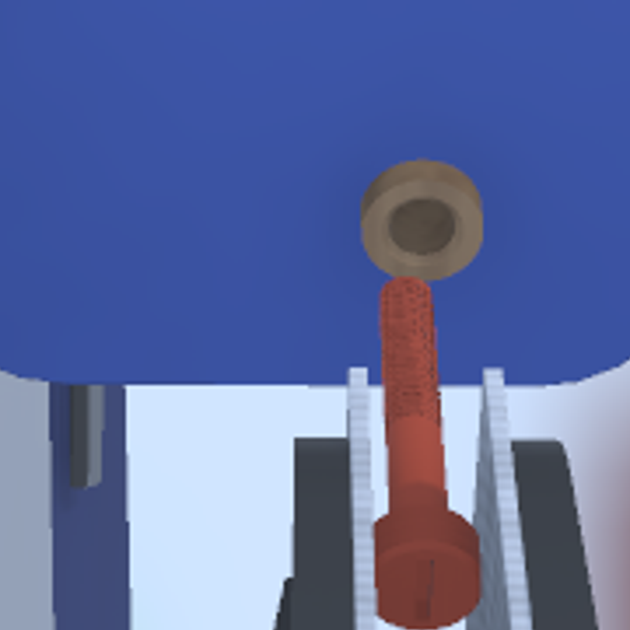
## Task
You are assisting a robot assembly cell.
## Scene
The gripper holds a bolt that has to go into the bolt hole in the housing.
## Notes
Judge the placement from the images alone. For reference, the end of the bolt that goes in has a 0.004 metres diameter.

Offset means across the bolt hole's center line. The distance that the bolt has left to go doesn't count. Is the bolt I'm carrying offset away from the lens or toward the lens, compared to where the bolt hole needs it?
It's offset away from the lens.
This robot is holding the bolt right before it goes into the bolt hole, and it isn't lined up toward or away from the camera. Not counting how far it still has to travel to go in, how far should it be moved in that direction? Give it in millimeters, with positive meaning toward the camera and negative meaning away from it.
+5.5 mm
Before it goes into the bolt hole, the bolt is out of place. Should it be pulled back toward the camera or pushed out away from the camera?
Pulled back
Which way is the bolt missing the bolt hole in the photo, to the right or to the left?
It's missing it to the left.
